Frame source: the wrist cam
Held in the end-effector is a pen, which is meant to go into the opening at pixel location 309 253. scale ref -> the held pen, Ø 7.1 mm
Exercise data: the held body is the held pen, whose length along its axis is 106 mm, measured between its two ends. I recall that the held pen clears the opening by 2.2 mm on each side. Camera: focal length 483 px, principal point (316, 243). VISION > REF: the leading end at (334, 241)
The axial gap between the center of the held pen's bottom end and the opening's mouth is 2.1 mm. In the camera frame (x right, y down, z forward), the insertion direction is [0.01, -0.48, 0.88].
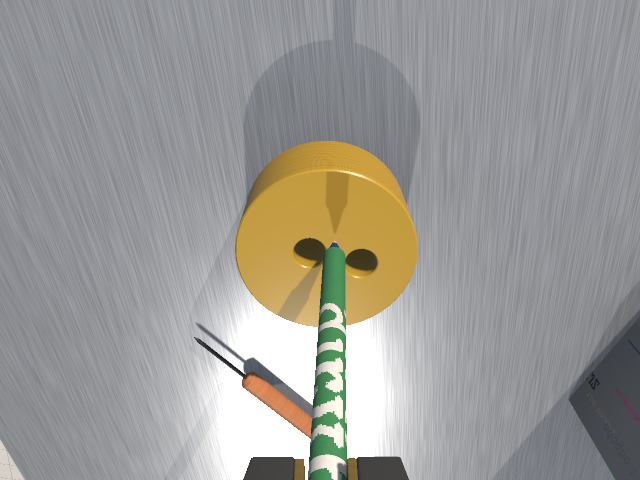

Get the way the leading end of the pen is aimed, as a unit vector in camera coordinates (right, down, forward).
[0.05, -0.48, 0.87]
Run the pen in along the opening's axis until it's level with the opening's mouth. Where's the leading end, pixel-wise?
(334, 238)
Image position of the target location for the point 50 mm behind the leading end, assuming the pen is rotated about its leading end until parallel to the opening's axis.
(339, 337)
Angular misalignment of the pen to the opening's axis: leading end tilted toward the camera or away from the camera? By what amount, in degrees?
0°
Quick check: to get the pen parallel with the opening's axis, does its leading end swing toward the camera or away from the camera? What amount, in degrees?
0°
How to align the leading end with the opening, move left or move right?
Left
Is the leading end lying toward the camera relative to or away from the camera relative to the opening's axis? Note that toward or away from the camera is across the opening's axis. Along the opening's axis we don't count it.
Toward
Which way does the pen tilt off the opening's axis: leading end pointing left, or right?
Right
